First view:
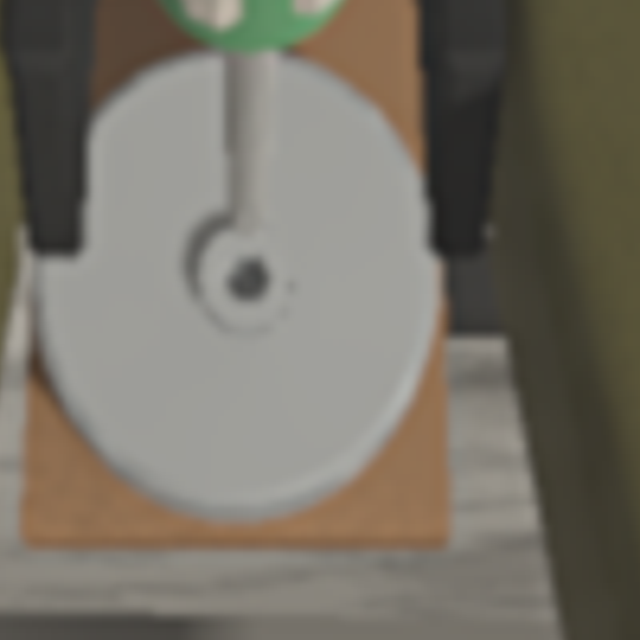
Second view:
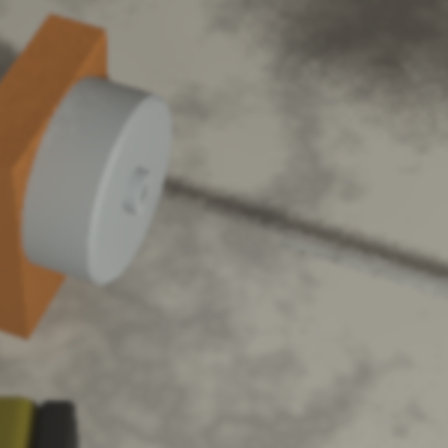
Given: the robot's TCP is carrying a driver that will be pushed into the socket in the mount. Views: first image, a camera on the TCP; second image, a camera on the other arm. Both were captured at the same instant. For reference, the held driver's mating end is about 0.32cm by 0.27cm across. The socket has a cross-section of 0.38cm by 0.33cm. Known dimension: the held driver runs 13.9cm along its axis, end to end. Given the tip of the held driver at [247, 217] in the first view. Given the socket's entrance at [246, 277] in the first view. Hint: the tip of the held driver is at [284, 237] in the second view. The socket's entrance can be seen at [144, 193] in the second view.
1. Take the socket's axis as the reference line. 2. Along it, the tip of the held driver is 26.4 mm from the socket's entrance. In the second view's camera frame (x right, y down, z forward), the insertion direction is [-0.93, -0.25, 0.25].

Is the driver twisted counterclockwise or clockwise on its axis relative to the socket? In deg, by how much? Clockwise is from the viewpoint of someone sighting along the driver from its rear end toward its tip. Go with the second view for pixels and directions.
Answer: Hard to tell from this view: somewhere between 5 degrees clockwise and 33 degrees counterclockwise. A closer look or another angle would help.

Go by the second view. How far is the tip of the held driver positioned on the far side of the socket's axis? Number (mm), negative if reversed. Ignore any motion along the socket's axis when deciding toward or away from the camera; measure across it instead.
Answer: 0
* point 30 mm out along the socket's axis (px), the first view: [245, 208]
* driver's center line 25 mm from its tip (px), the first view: [248, 148]
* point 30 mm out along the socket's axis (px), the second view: [304, 242]
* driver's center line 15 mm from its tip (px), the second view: [366, 263]
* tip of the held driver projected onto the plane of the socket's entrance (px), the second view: [144, 193]
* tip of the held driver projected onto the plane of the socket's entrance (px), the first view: [247, 277]
